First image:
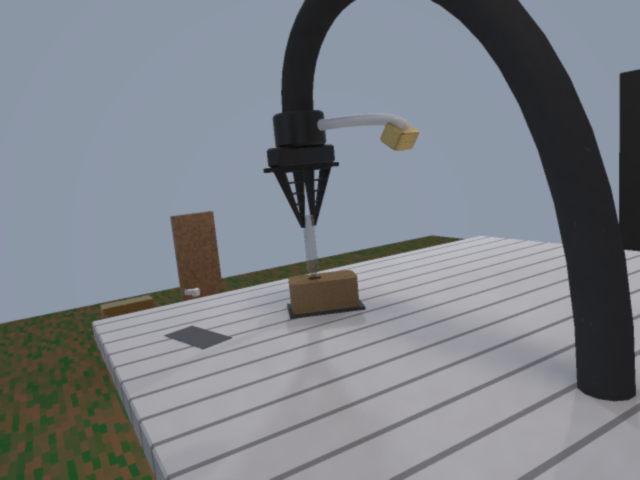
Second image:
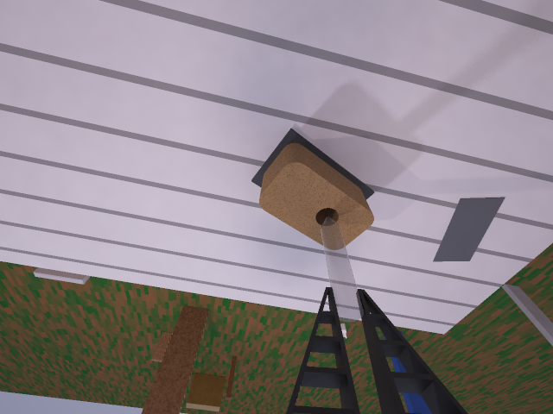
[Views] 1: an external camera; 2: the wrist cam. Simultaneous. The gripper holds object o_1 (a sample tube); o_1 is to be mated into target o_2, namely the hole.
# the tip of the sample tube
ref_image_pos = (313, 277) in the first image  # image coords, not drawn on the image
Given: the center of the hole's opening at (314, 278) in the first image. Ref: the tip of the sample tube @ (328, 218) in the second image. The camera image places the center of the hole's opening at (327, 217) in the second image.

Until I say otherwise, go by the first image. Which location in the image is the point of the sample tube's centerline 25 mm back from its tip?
(312, 260)
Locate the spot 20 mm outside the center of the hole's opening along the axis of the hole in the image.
(313, 263)
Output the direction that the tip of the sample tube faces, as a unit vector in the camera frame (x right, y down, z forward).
[0.09, 0.98, 0.15]
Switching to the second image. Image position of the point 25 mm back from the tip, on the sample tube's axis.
(332, 238)
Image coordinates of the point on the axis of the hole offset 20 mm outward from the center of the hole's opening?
(330, 232)
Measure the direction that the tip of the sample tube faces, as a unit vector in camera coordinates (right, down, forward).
[0.04, -0.57, 0.82]
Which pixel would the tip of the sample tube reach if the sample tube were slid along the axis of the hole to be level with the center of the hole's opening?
(328, 218)
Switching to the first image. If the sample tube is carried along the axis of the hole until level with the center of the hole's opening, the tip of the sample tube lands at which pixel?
(313, 278)
